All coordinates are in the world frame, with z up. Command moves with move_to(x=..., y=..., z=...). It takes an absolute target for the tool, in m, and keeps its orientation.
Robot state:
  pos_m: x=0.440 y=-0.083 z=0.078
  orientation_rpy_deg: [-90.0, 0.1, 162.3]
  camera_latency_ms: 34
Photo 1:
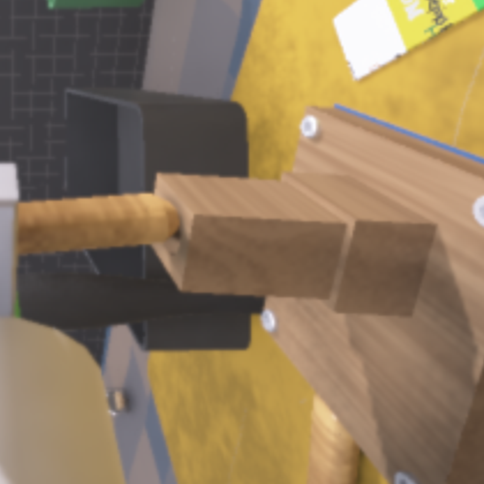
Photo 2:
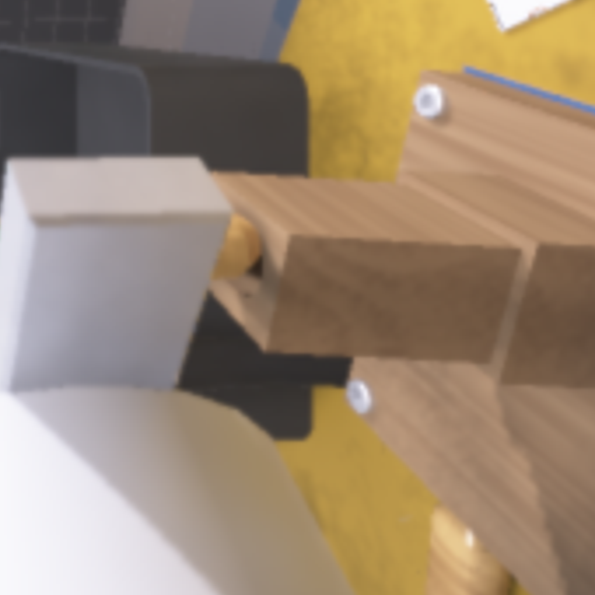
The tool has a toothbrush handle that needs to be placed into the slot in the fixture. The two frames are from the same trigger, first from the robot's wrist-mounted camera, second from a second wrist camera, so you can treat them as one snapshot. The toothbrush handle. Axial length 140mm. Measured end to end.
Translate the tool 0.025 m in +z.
move_to(x=0.440, y=-0.083, z=0.103)
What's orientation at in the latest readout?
[-90.0, 0.1, 162.3]
